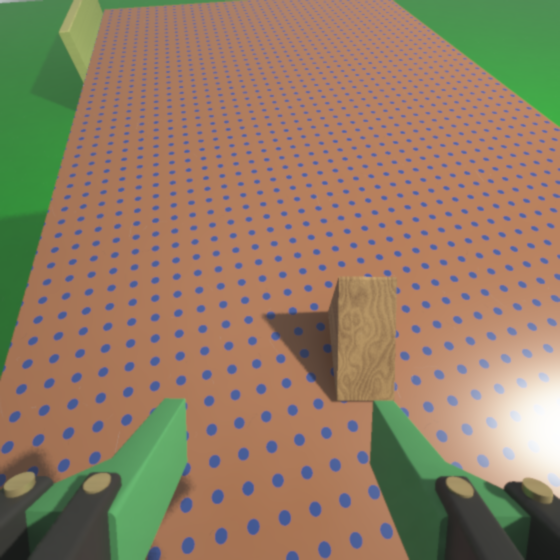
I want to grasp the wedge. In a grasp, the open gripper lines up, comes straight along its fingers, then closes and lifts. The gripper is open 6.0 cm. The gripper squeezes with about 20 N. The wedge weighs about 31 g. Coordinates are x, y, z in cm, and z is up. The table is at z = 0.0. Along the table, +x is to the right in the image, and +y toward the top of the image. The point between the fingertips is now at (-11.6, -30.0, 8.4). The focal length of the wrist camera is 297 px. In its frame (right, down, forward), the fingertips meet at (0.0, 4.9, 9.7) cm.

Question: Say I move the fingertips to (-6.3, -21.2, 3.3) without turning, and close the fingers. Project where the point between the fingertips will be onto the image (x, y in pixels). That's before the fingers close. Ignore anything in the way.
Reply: (363, 285)

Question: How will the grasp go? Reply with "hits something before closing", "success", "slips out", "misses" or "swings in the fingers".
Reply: success

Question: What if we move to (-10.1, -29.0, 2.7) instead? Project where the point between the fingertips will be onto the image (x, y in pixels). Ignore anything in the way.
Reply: (309, 421)

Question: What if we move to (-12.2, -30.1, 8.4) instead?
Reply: (259, 436)

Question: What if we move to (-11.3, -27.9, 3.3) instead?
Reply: (284, 397)
